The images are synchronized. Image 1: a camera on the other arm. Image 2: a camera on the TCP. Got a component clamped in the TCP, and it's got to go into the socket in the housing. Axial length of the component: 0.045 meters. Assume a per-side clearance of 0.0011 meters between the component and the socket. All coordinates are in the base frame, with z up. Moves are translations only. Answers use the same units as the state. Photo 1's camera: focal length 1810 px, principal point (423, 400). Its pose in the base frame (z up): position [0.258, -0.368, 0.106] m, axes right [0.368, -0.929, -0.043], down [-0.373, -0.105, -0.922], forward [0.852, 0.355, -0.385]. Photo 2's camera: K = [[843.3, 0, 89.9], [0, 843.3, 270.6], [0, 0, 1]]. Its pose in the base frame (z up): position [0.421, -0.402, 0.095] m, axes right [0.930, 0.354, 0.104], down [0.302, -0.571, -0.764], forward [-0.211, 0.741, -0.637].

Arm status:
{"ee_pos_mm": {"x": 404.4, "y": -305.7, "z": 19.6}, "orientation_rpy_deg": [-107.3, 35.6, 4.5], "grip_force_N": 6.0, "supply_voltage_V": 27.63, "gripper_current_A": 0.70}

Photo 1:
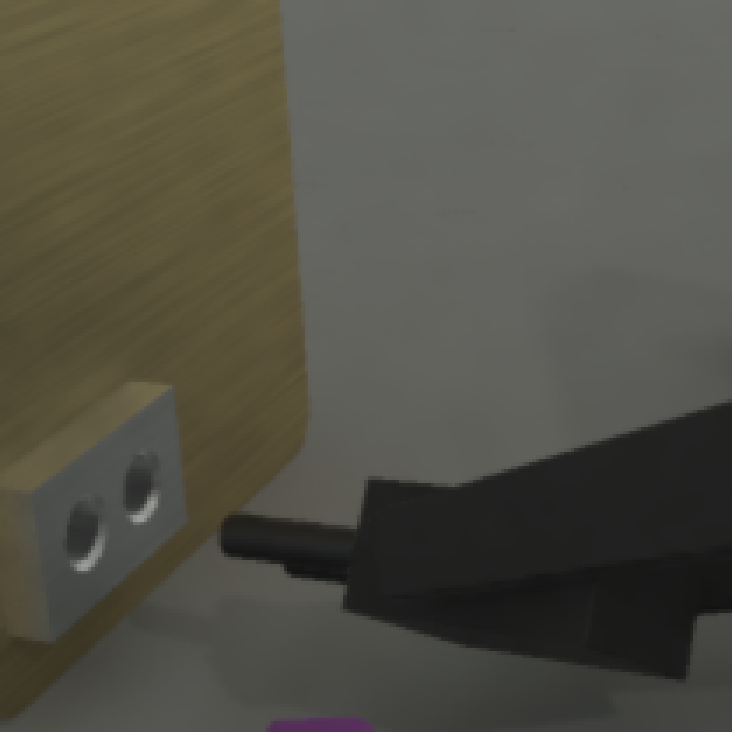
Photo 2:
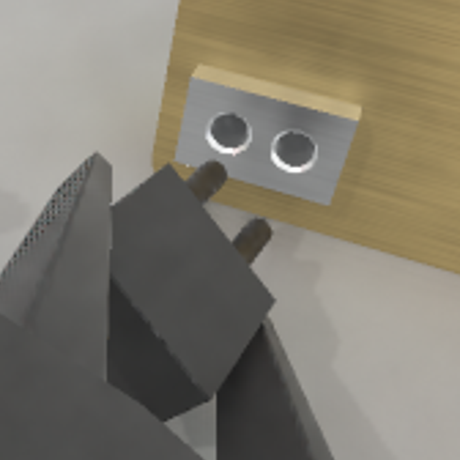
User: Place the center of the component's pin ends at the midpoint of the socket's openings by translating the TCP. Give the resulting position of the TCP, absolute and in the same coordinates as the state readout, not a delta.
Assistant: {"x": 404.4, "y": -287.6, "z": 21.5}

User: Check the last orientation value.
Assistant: [-107.3, 35.6, 4.5]
